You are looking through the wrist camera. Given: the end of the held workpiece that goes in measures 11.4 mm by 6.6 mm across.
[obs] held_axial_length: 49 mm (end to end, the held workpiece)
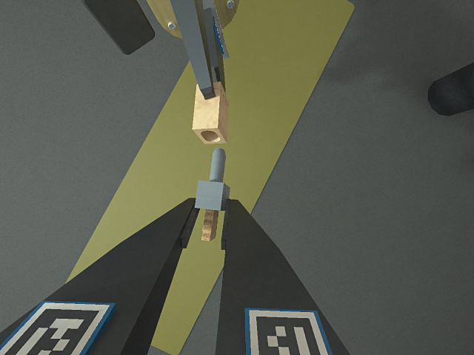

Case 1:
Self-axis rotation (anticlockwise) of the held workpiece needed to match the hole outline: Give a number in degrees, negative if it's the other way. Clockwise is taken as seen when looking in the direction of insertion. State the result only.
6
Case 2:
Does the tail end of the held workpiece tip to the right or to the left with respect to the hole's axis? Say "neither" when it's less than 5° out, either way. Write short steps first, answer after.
Tip at [220, 150]
30 mm back along its center line: [213, 203]
If it were straight, that would be at [217, 203]
The difference has a component of 3.4 px to the left
At about 1.87 px/mm, that's 3.4 / 1.87 = 1.8 mm
Its tail end leans asin(1.8 / 30) = 3° that way, so its tip points to the right
Final answer: neither
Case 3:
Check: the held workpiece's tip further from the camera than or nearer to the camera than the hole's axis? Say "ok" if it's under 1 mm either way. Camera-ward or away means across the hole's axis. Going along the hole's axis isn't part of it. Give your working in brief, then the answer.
Tip at [220, 150], hole at [210, 136]
Gap along the axis ≈ 0.9 mm
Pushed straight in, it lands at [220, 148]
Its miss has a component of 11.1 px further from the camera
Scale that way ≈ 0.75 px/mm
Offset = 11.1 / 0.75 = 14.8 mm
Final answer: Further
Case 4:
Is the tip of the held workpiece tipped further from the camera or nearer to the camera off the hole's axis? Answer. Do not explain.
Nearer
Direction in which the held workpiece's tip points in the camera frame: [0.11, -0.98, 0.14]
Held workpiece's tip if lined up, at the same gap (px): [210, 138]
